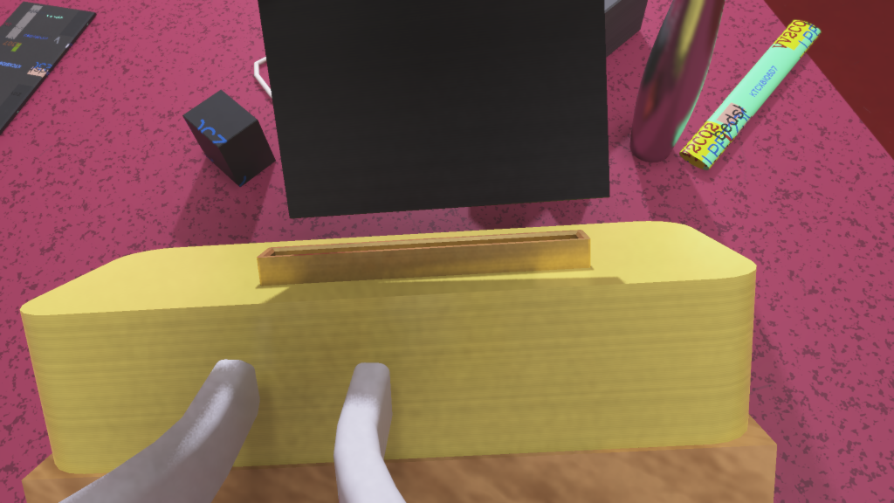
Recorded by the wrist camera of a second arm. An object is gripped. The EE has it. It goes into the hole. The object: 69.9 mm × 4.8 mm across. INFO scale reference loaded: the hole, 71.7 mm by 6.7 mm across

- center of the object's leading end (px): (445,206)
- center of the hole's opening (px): (423,243)
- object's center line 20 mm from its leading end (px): (437,113)
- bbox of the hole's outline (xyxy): [266, 231, 580, 255]
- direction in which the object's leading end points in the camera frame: [0.09, 0.97, 0.23]
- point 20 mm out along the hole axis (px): (417,157)
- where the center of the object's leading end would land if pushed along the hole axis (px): (448,248)

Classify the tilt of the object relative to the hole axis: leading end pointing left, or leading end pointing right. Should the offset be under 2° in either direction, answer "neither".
neither

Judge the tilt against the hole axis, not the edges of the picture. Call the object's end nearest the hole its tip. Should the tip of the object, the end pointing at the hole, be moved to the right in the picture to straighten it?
No

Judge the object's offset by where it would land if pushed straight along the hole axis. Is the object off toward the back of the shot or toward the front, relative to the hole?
Toward the front

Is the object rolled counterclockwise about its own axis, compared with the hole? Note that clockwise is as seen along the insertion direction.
no

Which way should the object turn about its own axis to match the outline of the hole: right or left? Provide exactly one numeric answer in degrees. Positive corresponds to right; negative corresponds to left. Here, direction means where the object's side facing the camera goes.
6

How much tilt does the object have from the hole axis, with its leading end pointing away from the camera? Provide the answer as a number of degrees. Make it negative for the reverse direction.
0

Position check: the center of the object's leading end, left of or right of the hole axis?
right

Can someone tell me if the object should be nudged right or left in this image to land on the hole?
It should be nudged left.
